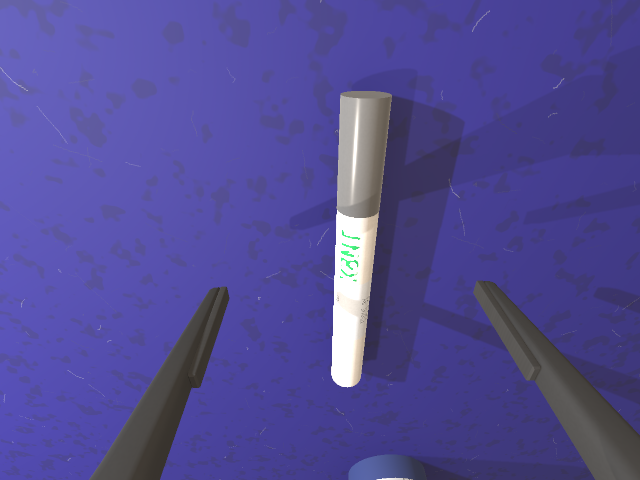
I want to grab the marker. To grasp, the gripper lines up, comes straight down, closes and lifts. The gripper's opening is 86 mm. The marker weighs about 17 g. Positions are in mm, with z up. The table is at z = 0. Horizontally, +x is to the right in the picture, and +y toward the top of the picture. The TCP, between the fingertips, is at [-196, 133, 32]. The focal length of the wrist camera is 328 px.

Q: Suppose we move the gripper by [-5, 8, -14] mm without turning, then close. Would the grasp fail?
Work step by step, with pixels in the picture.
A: Open fingertips: [220, 250] and [451, 245]
Their height above the table: 18 mm
Way in: clear.
Between the pads: nothing. They close 2 mm short of it.
Answer: Yes
